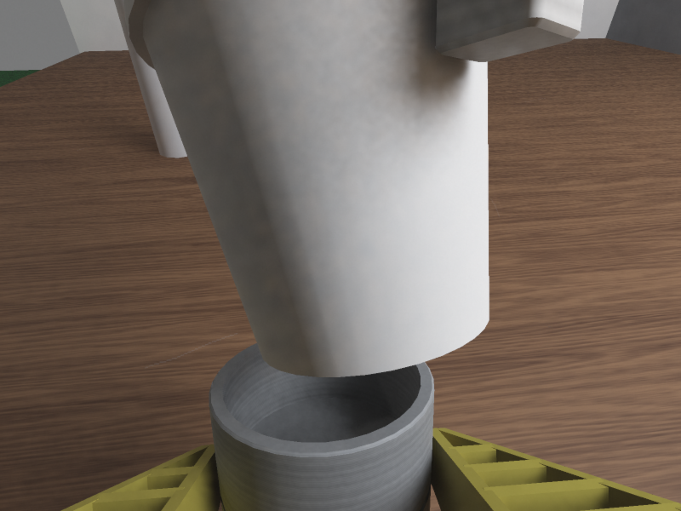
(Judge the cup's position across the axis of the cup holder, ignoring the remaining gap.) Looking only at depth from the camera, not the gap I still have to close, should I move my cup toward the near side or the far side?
Toward the far side.
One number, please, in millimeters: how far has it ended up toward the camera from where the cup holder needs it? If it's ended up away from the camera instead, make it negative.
+10.5 mm
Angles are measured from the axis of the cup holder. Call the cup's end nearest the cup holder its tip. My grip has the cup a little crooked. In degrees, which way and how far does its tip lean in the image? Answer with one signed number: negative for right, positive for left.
-9°
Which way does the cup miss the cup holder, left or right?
right
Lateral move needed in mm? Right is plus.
-8.8 mm
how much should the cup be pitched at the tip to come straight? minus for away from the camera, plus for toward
-6°
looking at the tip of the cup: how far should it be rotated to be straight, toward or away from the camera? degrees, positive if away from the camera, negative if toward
+6°
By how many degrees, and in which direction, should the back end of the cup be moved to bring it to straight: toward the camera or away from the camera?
6°, toward the camera
